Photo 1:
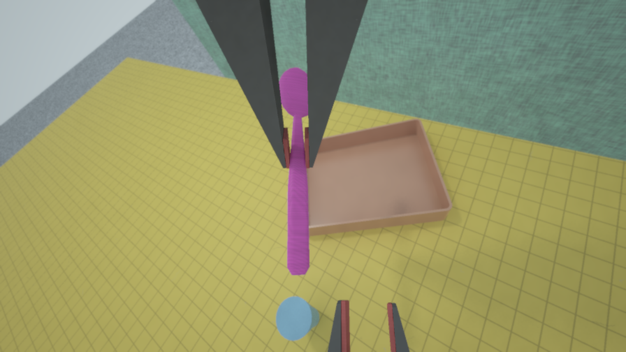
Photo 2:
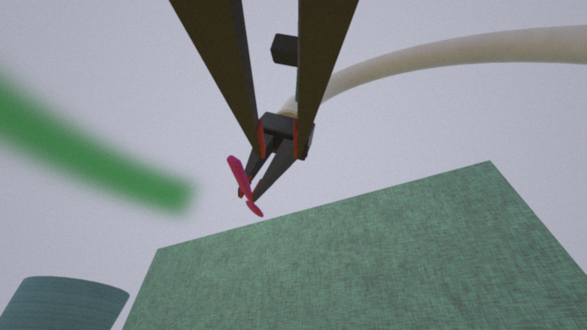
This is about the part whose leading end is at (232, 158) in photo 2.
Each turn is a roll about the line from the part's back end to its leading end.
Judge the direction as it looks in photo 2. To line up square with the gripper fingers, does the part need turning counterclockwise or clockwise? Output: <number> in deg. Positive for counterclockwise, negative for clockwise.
18.3
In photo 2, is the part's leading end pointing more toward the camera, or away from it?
Toward
